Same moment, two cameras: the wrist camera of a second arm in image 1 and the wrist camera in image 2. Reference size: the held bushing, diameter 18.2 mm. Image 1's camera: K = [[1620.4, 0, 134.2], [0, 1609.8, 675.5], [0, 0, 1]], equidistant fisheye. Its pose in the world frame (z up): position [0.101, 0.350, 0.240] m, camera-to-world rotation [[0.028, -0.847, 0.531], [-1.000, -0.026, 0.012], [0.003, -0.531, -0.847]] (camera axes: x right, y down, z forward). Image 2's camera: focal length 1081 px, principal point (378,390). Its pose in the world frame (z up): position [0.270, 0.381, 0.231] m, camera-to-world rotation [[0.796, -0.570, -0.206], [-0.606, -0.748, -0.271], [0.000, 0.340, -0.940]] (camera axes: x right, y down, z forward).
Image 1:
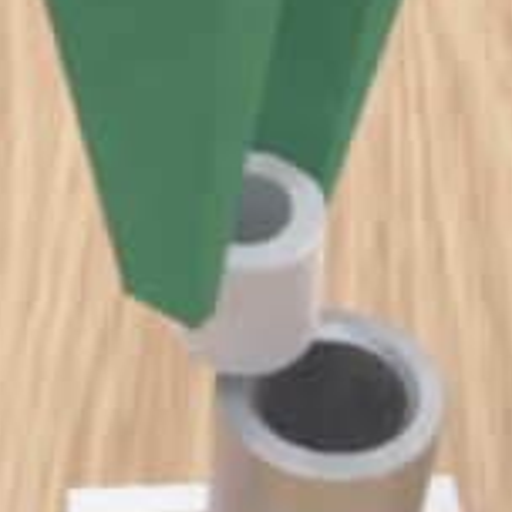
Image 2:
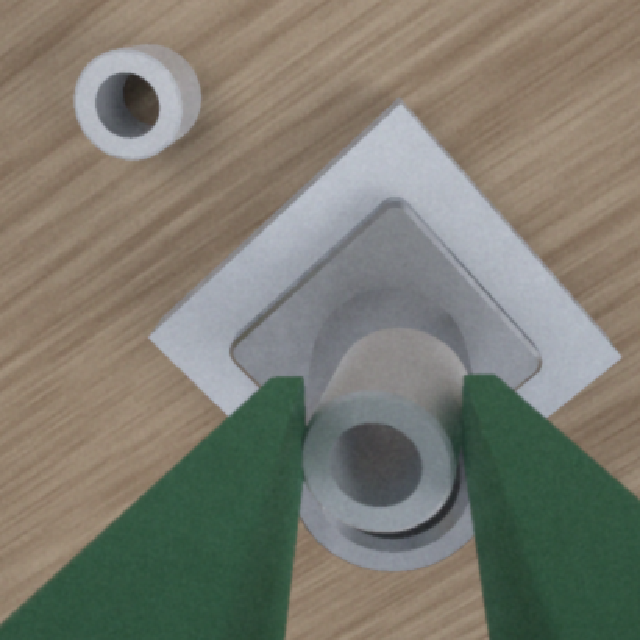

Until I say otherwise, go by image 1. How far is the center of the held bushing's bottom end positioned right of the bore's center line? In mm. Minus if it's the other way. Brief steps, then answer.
Leading end at (244,314), bore at (331,387)
Gap along the axis ≈ 2.6 mm
Pushed straight in, it lands at (243,329)
Its miss has a component of 94.0 px left
Scale that way ≈ 8.13 px/mm
Offset = 94.0 / 8.13 = 11.6 mm
=> -11.6
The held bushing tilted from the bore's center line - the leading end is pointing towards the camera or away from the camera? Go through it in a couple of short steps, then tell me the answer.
If it were straight, the held bushing would be seen about 45° from end-on
It's seen about 35° from end-on
Its back end leans 45 - 35 = 10° towards the camera, so its leading end points away from the camera
=> away
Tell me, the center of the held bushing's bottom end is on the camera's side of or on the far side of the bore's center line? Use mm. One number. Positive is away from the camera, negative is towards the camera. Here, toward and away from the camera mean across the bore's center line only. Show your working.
Image 1: leading end at (244,314), bore at (331,387)
Image 2: leading end at (402,392), bore at (393,482)
Let g be the gap along the axis, d the offset away from image 1's camera, and s the offset to the right in image 1
s ≈ -11.6 mm
In image 1 it looks 7.4 mm out along the axis: 0.68 g + 0.73 d + 0.03 s = 7.4
In image 2 it looks -11.7 mm out along the axis: 0.42 g - 0.44 d + 0.79 s = -11.7
Solving: g = 2.6 mm, d = 8.2 mm
=> 8.2
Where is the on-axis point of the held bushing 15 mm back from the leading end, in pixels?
(245,241)
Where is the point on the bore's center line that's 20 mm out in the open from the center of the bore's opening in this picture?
(348,269)
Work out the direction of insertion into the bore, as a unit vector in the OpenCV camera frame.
[0.00, 0.53, 0.85]
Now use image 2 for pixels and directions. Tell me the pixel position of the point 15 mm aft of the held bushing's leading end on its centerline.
(384,442)
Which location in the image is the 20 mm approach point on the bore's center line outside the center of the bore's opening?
(395,552)
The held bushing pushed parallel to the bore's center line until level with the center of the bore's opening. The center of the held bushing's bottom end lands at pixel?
(401,386)
